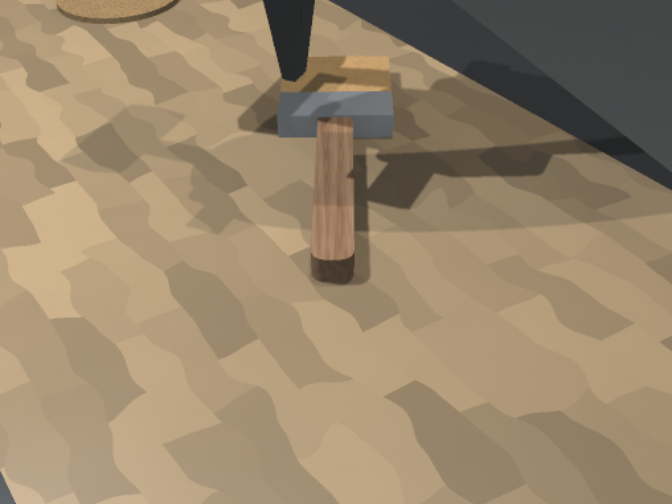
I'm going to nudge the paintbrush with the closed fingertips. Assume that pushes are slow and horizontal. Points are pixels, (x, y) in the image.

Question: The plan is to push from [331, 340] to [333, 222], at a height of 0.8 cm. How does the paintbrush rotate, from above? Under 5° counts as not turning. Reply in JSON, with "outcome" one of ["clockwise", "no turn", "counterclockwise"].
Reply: {"outcome": "no turn"}
